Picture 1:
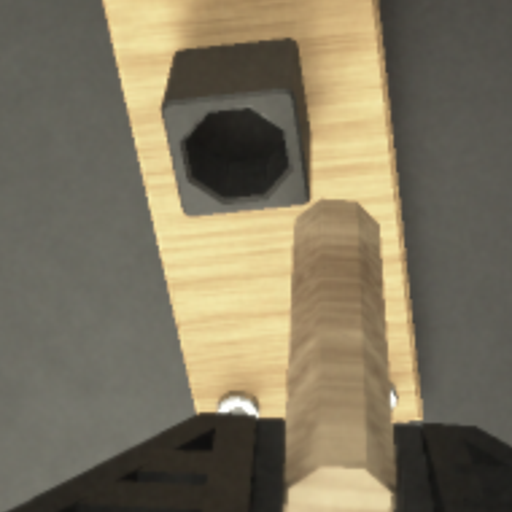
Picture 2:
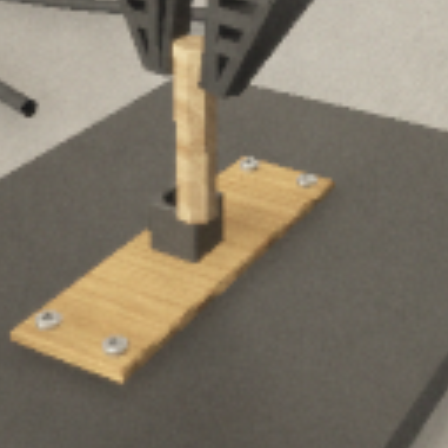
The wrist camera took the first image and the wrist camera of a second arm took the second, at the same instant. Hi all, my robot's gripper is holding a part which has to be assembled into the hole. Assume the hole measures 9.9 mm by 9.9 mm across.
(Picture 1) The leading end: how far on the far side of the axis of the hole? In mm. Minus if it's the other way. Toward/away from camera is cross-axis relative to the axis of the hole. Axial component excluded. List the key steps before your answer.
Picture 1: leading end at (336, 234), hole at (237, 156)
Picture 2: leading end at (197, 214), hole at (186, 196)
Let g be the gap along the axis, d the offset away from picture 1's camera, and s the offset to the right in picture 1
s ≈ 10.3 mm
In picture 1 it looks 6.5 mm out along the axis: 0.48 g + 0.88 d - 0.07 s = 6.5
In picture 2 it looks -4.0 mm out along the axis: 0.88 g - 0.34 d - 0.33 s = -4.0
Solving: g = 2.1 mm, d = 7.1 mm
Answer: 7.1
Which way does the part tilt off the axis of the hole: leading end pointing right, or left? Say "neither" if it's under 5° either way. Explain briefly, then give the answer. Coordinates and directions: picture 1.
Leading end at (336, 234)
30 mm back along its center line: (338, 425)
If it were straight, that would be at (338, 425)
The difference has a component of 0.0 px right
At about 12.15 px/mm, that's 0.0 / 12.15 = 0.0 mm
Its rear end leans asin(0.0 / 30) = 0° that way
Answer: neither
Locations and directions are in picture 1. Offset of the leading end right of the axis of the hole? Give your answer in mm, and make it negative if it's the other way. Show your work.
Leading end at (336, 234), hole at (237, 156)
Gap along the axis ≈ 2.1 mm
Pushed straight in, it lands at (335, 223)
Its miss has a component of 102.2 px right
Scale that way ≈ 9.9 px/mm
Offset = 102.2 / 9.9 = 10.3 mm
Answer: 10.3
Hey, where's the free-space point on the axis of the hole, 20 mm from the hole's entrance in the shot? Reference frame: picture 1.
(223, 266)
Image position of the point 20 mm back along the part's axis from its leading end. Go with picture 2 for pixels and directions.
(196, 131)
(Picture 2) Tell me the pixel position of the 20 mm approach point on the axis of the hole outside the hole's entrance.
(184, 116)
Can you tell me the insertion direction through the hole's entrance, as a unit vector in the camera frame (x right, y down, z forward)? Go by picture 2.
[-0.03, 0.88, 0.48]
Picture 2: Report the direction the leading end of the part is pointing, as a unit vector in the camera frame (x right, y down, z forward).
[-0.03, 0.88, 0.48]
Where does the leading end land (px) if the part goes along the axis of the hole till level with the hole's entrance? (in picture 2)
(197, 222)
